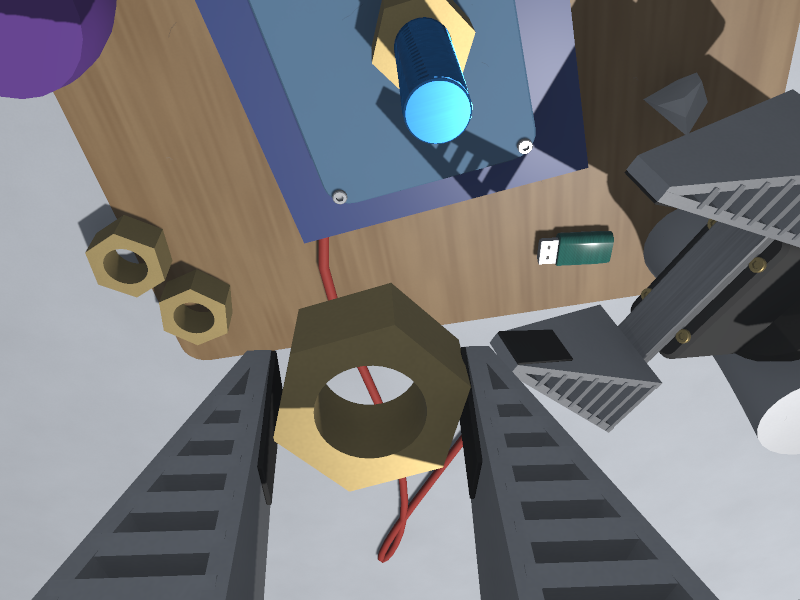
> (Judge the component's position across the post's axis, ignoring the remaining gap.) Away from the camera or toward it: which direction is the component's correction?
Toward the camera.

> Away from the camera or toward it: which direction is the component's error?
Away from the camera.

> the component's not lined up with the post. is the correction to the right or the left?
to the right

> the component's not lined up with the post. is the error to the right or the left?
to the left

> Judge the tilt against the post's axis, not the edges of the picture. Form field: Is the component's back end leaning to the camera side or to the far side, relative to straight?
The back end leans 12° to the camera side.

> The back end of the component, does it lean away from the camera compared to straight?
No

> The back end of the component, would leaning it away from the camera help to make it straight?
Yes
